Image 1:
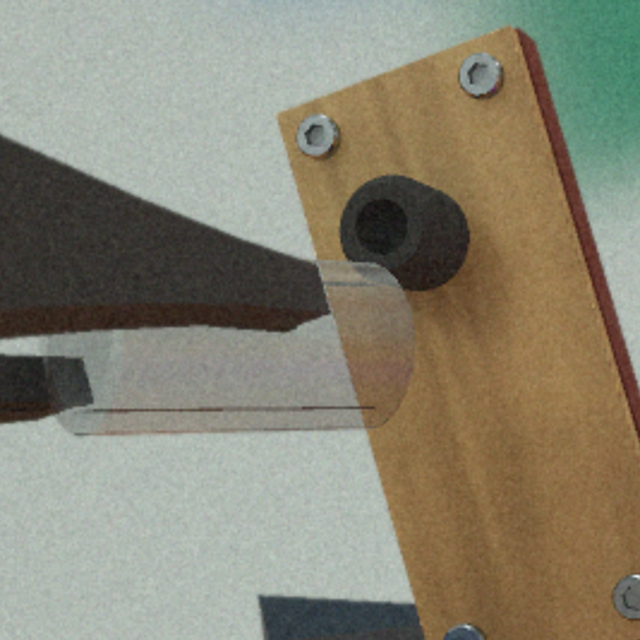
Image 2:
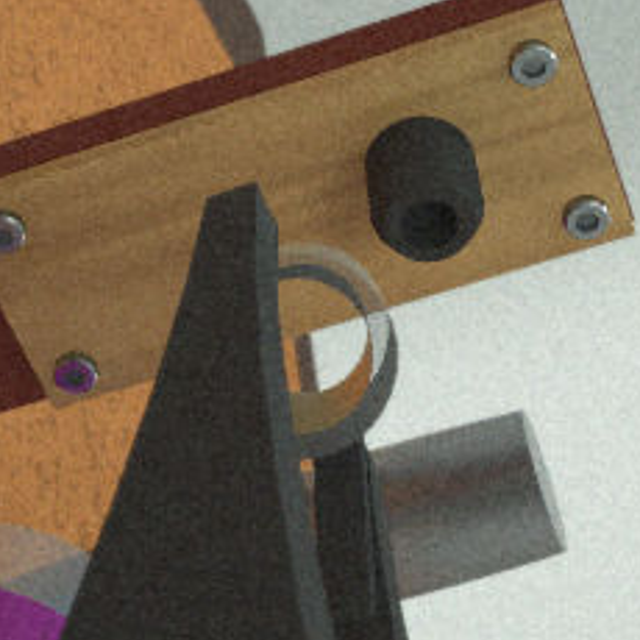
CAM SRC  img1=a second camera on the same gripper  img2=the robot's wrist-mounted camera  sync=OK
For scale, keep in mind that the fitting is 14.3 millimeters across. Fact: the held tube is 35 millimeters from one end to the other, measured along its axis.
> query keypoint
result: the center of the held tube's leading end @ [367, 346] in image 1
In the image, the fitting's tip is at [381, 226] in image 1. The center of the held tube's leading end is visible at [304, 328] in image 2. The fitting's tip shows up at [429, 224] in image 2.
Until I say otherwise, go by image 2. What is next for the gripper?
Tilt the held tube's rear end 33° further from the camera, pivoting on its leading end. Move the held tube 16 mm to the right and 3 mm nearer to the camera. Then push it straight on.

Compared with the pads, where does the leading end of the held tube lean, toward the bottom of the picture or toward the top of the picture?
Down
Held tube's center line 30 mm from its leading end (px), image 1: [125, 341]
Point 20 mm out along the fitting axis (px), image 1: [315, 205]
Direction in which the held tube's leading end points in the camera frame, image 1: [0.72, -0.01, 0.69]
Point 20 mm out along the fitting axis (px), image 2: [444, 326]
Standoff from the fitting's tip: 14 mm
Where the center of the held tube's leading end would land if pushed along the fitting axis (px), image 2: [301, 257]
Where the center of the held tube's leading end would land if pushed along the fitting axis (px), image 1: [410, 351]
